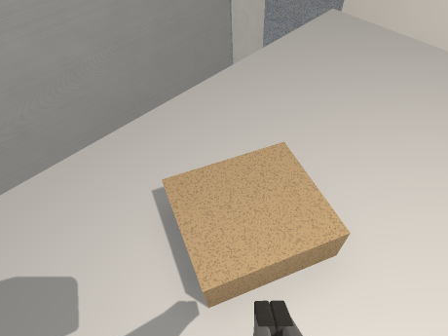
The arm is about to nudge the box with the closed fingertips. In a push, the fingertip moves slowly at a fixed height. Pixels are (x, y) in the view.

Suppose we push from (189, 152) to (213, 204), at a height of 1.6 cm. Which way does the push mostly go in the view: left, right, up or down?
down

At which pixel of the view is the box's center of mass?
(249, 217)

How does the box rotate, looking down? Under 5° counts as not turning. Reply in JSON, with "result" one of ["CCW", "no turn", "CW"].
{"result": "CCW"}
